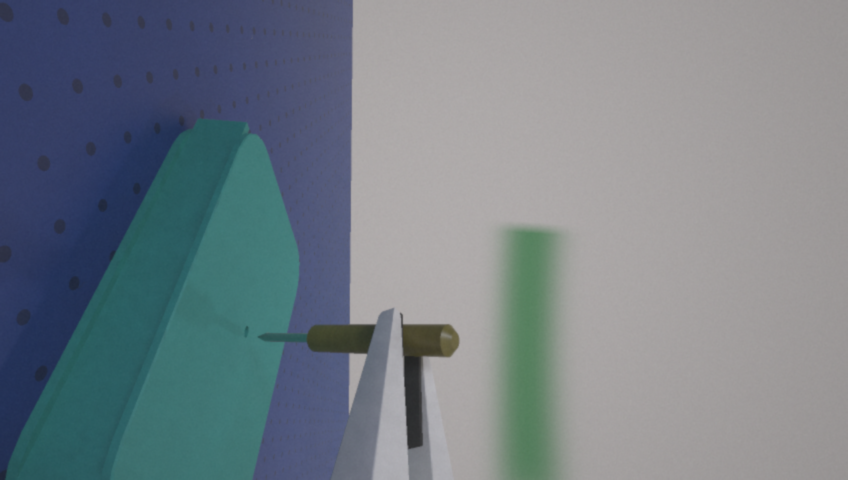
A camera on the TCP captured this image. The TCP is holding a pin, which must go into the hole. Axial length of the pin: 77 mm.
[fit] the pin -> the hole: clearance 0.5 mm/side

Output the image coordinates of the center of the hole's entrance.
(246, 331)
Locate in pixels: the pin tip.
(257, 337)
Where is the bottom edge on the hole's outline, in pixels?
(245, 337)
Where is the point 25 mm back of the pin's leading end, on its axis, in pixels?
(309, 338)
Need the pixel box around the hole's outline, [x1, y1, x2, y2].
[244, 325, 248, 337]
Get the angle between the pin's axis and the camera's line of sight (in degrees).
38
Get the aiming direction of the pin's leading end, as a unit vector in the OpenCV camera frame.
[-0.85, 0.11, 0.52]
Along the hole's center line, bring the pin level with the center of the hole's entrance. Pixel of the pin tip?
(245, 336)
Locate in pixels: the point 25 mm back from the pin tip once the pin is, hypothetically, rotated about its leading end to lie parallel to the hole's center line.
(330, 341)
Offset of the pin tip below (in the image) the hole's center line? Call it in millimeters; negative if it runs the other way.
1
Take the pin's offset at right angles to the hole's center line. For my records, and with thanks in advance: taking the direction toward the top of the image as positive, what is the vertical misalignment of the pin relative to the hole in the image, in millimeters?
-1 mm
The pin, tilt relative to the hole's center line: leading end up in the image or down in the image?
Down
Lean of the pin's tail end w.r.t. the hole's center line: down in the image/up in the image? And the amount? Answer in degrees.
2° up
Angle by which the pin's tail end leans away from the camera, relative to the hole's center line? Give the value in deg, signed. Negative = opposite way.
-34
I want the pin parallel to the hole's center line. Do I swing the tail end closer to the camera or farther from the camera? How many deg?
34° farther
